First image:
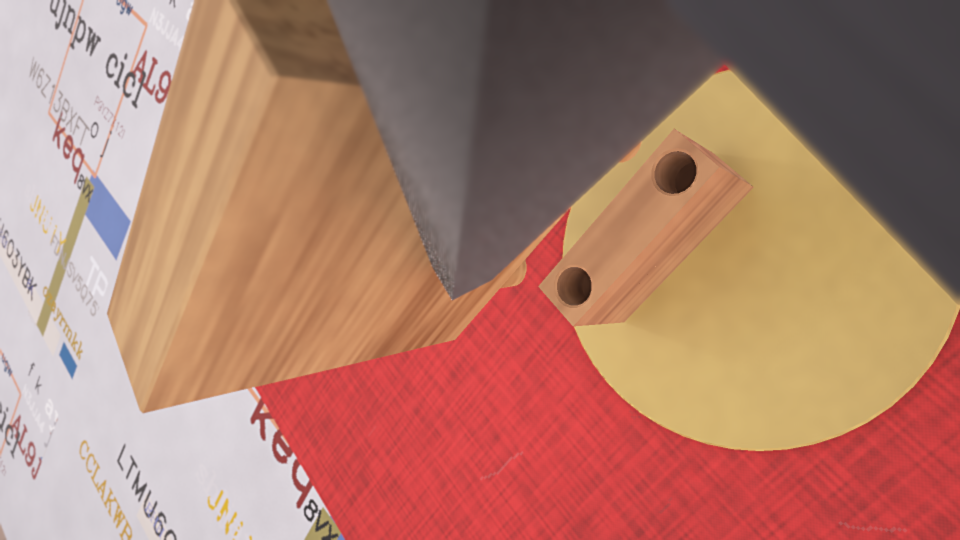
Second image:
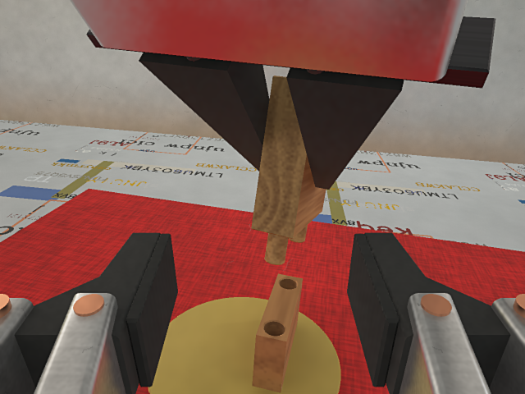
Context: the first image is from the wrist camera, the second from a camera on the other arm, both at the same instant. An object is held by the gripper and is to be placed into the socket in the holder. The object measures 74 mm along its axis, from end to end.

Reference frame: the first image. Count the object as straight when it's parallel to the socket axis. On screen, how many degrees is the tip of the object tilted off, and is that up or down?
9.6°, up
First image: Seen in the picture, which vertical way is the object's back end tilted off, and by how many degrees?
Down, 9.6°
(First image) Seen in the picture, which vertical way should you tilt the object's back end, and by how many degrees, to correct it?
Up, 9.6°
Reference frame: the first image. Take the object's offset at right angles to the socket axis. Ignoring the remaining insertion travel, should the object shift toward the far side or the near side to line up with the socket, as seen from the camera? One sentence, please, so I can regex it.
It should shift toward the far side.
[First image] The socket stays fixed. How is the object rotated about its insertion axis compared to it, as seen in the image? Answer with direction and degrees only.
clockwise 7.4 degrees
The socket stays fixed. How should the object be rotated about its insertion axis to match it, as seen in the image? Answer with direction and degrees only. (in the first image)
counterclockwise 7.4 degrees
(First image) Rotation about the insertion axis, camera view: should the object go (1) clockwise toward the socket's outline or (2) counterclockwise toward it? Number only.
2
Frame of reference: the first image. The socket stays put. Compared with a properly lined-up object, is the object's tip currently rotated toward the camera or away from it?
The tip is rotated 7.6° toward the camera.
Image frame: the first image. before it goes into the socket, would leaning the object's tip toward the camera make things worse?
yes
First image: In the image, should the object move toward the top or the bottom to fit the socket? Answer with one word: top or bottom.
bottom
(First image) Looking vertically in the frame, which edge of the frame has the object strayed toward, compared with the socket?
The top edge
